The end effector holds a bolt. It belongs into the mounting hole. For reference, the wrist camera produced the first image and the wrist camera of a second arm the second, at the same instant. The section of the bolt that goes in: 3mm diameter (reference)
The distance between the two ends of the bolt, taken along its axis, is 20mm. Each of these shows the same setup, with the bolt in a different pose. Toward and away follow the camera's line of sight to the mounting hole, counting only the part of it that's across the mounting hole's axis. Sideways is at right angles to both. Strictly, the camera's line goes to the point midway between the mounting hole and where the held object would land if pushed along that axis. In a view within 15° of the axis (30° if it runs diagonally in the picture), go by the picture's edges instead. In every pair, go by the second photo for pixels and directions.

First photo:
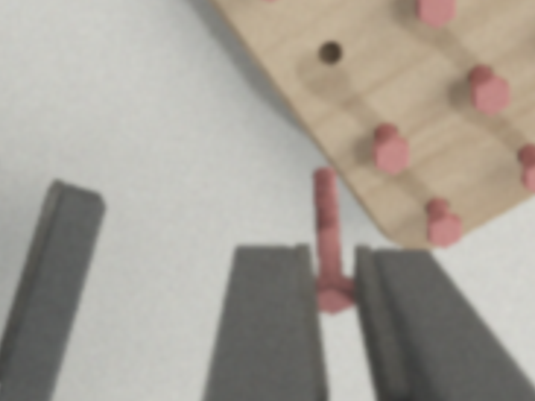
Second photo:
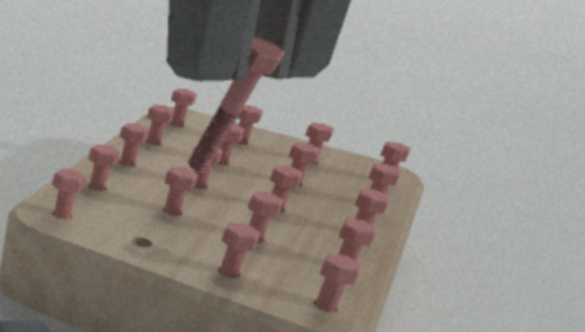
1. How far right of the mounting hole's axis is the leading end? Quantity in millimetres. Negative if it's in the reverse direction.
5.0
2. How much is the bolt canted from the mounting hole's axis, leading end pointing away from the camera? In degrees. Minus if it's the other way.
12.7
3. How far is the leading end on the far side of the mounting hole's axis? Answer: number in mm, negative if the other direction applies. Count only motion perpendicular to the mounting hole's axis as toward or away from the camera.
-7.8
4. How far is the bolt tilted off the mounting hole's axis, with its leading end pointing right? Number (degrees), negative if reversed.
-11.6
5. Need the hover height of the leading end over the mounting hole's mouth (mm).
17.6

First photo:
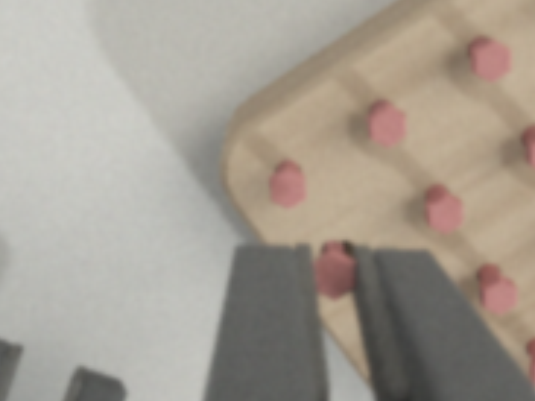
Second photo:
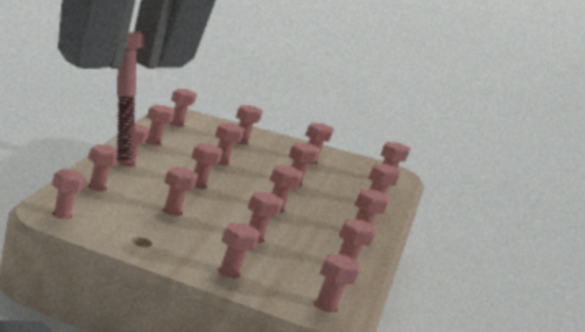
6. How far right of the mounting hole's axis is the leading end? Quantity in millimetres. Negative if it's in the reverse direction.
-5.5
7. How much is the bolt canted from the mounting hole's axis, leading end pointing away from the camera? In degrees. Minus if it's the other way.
-11.0
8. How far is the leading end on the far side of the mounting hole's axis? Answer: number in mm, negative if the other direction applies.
2.6
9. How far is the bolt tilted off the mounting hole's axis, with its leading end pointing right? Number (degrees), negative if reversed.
12.1
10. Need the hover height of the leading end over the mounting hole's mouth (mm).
12.2

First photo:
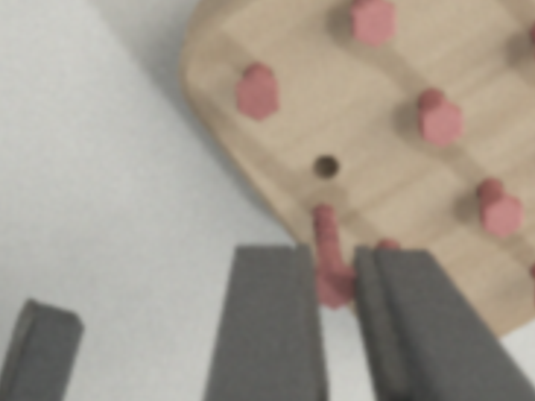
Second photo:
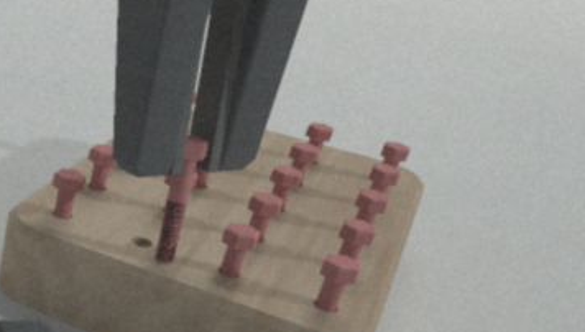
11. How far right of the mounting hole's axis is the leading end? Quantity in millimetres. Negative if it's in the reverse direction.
4.0
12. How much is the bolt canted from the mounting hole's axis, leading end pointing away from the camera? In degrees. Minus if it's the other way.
-2.8
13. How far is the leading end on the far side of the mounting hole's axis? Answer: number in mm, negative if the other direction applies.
-4.7
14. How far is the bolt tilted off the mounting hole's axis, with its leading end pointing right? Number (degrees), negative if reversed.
2.4
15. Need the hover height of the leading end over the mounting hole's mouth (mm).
0.2

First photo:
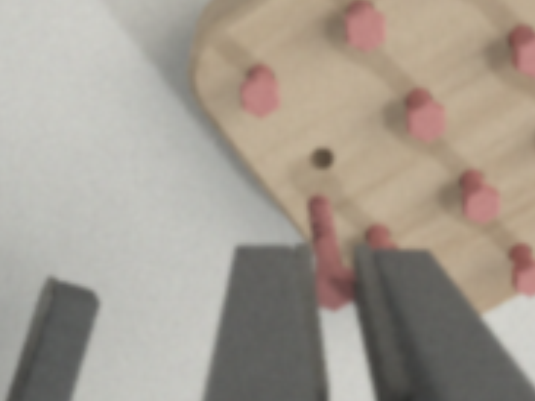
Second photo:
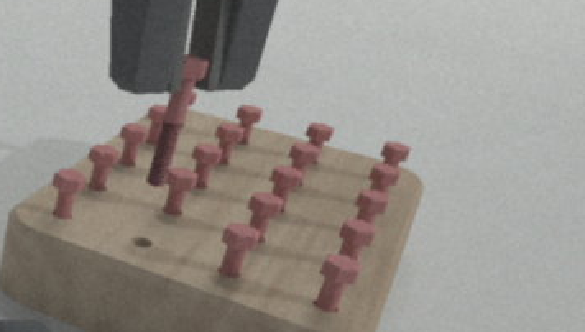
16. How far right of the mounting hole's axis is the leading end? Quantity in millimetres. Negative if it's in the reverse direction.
-0.2
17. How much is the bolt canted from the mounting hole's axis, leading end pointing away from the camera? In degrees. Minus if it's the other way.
-1.5
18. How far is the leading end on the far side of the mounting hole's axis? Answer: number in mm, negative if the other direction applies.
-1.2
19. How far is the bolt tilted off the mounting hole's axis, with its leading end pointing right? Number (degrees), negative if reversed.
-1.5
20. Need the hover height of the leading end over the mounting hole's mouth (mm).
10.9

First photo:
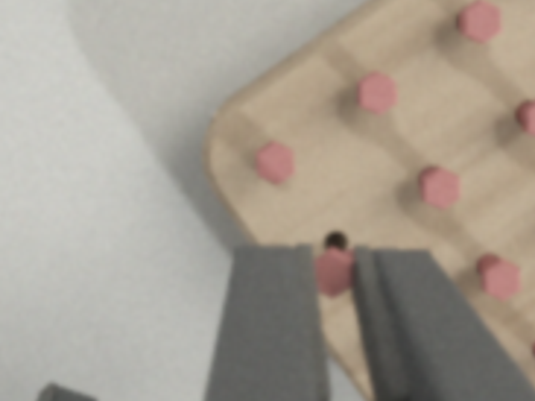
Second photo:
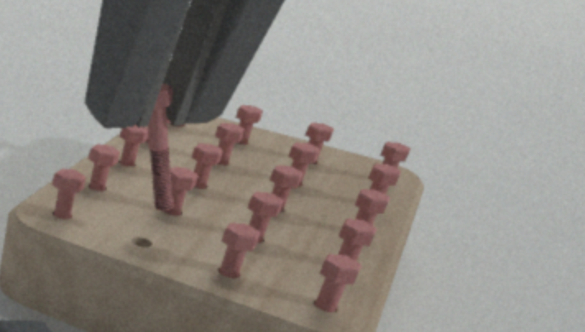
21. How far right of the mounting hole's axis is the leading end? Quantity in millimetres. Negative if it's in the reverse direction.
2.0
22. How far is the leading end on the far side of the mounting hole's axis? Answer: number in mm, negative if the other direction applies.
1.4
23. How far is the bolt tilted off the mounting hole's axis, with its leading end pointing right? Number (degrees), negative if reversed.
17.1
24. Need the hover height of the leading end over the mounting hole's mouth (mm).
6.3

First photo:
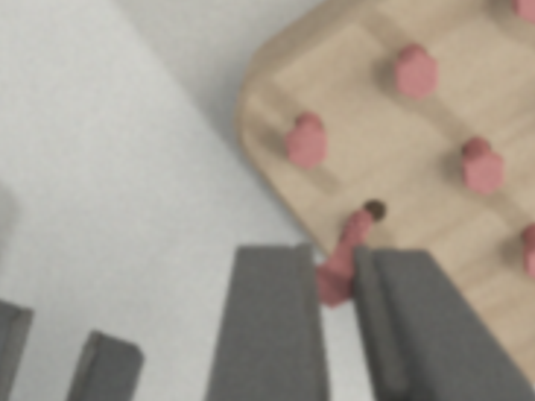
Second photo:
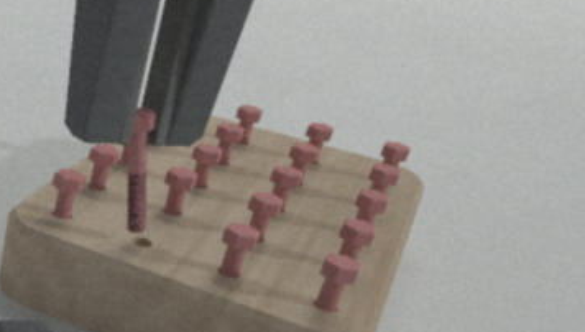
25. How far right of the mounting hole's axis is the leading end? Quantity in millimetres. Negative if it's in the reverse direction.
-1.3
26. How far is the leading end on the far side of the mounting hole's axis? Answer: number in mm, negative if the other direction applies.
-1.1
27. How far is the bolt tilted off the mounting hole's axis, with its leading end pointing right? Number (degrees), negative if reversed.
11.4
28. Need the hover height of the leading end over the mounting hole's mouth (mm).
2.5
